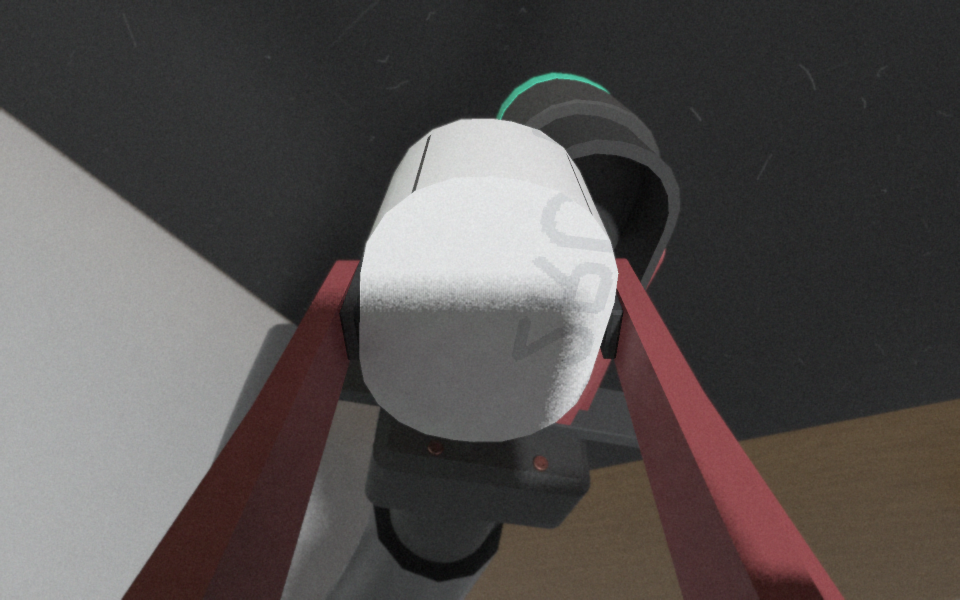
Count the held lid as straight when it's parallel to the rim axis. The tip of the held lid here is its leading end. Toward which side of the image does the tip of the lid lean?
Right
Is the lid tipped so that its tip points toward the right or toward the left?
Its tip points toward the right.
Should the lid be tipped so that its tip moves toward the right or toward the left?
Its tip should move toward the left.
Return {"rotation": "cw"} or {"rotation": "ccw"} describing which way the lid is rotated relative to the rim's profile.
{"rotation": "ccw"}
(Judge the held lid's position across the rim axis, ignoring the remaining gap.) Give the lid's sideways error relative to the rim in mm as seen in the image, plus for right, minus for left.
-21 mm
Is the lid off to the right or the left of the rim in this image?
The left
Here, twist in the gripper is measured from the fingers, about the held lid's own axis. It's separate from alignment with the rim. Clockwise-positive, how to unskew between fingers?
-8°
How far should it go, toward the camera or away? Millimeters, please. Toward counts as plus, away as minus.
-9 mm
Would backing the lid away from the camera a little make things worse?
No
